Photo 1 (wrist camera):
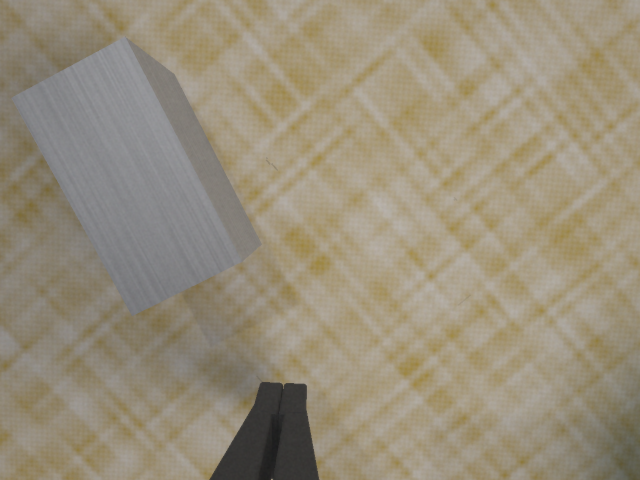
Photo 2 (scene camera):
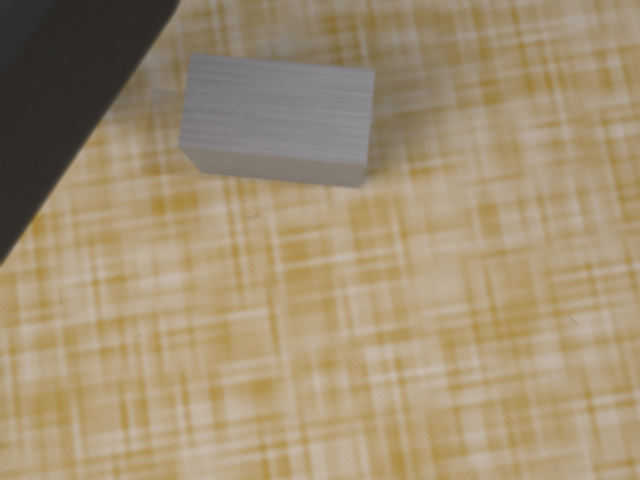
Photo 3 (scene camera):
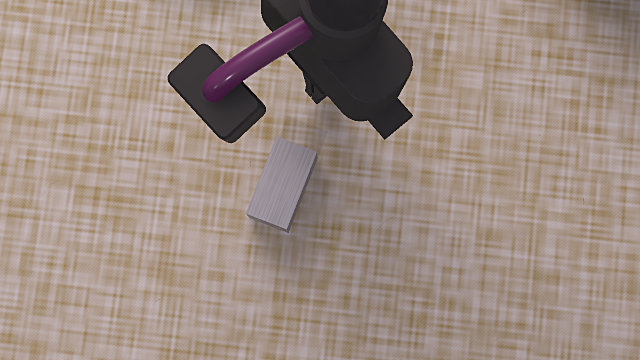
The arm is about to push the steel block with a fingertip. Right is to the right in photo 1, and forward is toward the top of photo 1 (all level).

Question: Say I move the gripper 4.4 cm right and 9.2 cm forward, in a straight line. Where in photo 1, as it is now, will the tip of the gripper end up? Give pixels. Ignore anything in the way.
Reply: (437, 100)

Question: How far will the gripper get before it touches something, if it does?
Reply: All the way
